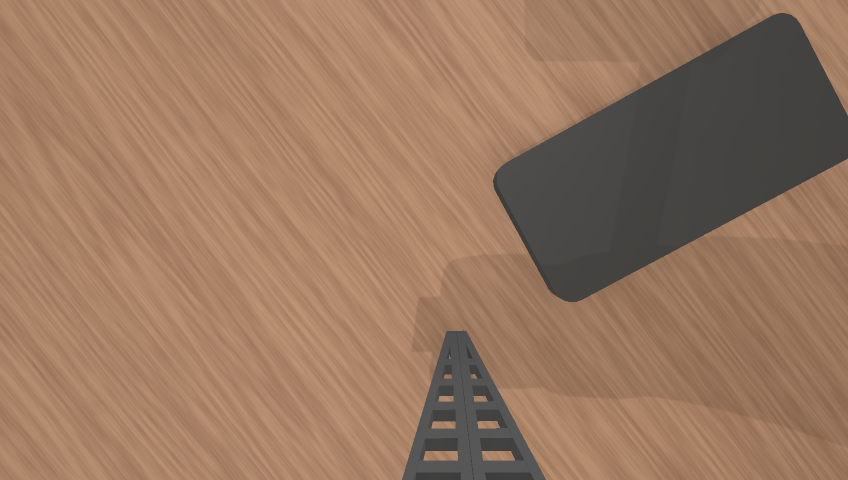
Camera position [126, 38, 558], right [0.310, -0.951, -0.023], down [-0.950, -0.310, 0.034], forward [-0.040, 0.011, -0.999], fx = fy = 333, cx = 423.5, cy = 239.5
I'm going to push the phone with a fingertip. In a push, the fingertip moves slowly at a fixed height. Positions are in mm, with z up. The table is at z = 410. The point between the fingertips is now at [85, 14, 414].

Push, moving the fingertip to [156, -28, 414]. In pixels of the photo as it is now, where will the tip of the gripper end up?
[600, 210]

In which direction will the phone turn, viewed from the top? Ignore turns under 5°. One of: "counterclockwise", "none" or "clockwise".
none

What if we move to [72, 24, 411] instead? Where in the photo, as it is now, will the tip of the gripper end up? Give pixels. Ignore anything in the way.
[424, 354]
